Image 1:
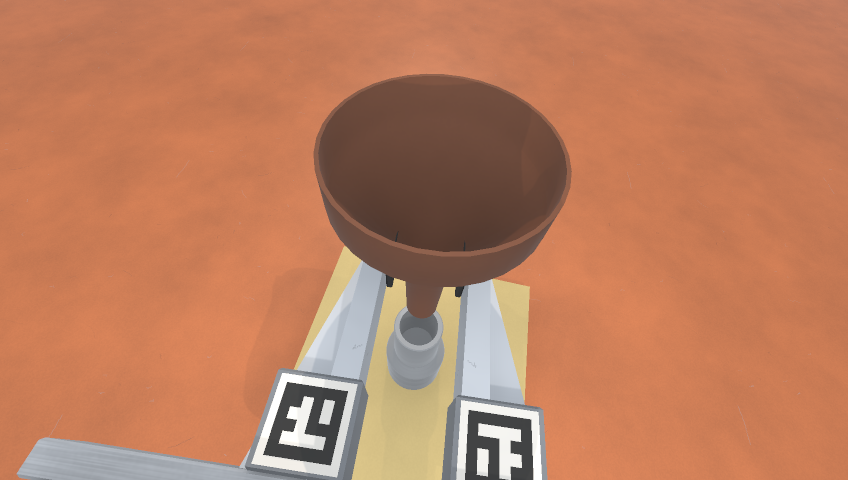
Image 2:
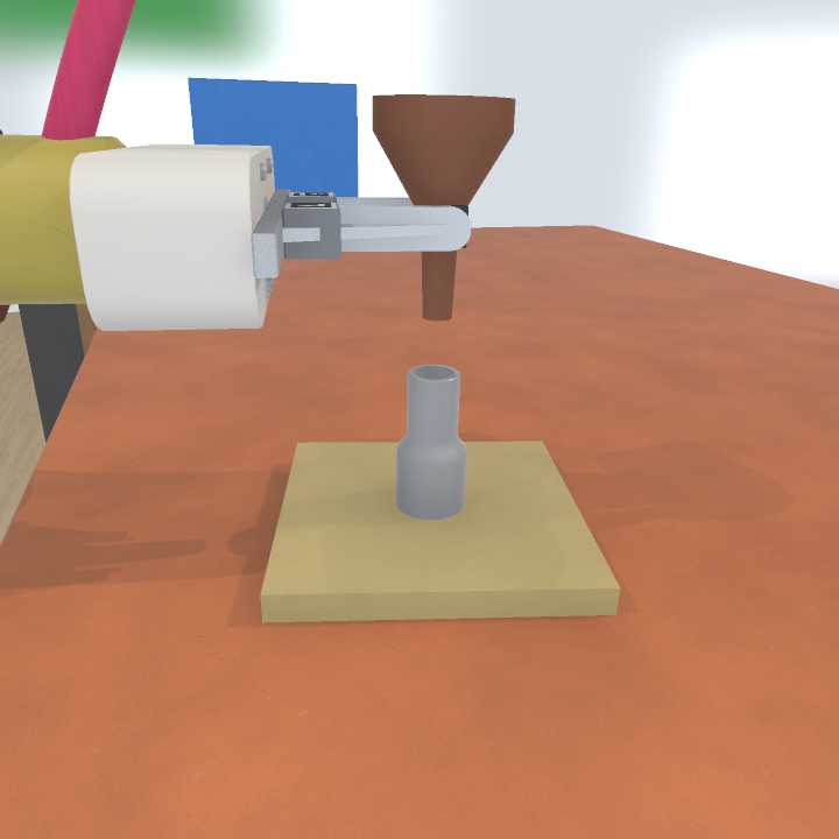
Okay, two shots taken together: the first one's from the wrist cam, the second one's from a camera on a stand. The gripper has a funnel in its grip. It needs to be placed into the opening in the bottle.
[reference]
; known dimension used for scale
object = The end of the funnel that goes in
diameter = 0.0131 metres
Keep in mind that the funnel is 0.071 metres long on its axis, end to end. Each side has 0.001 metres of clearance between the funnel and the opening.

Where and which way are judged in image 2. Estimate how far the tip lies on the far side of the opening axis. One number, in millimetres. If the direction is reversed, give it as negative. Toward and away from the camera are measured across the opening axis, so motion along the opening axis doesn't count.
+0.2

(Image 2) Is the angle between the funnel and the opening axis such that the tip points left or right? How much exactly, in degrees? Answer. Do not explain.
0 degrees
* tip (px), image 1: [421, 303]
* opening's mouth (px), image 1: [418, 325]
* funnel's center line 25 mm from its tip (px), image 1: [426, 269]
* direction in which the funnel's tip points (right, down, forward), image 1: [-0.06, 0.57, 0.82]
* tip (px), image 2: [437, 317]
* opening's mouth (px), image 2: [434, 372]
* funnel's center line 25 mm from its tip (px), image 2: [439, 245]
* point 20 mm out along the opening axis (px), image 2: [435, 319]
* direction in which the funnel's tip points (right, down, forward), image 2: [-0.02, 0.92, 0.38]
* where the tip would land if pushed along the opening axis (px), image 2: [435, 372]
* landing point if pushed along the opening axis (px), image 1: [418, 324]
